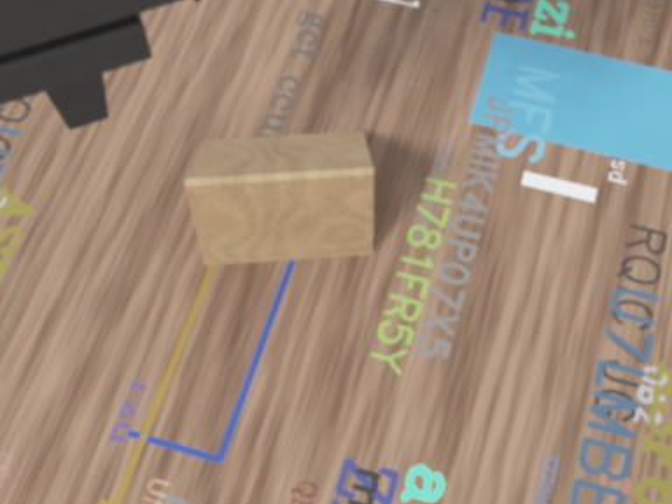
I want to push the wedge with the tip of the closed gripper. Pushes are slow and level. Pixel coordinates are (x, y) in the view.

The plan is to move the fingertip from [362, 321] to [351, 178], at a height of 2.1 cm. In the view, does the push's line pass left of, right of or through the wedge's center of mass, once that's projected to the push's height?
Right of it

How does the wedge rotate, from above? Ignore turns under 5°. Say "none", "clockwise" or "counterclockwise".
counterclockwise
